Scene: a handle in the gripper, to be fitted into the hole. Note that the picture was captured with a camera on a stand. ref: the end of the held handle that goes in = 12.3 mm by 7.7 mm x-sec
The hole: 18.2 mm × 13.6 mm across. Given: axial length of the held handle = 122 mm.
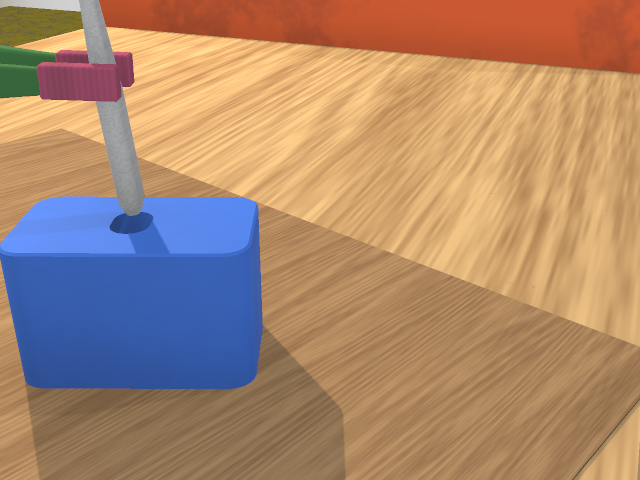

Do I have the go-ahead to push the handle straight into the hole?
No. Swing the handle's tail end 5° to the right, pivoting on its lower end. Move the handle 4.6 mm nearer to the camera. Then guide it straight in.
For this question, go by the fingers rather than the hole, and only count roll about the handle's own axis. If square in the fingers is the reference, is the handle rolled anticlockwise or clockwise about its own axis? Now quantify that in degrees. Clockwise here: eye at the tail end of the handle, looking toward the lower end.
0°
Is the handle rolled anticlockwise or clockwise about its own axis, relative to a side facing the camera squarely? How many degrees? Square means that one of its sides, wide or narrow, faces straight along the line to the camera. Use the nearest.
17° clockwise
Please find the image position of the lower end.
[134, 211]
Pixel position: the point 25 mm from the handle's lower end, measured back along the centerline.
[119, 143]
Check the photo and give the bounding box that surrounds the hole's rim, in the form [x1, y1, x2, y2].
[109, 211, 153, 233]
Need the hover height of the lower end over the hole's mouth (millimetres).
2.1
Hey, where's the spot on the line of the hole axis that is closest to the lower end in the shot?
[131, 216]
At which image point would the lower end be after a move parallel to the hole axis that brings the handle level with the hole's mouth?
[135, 216]
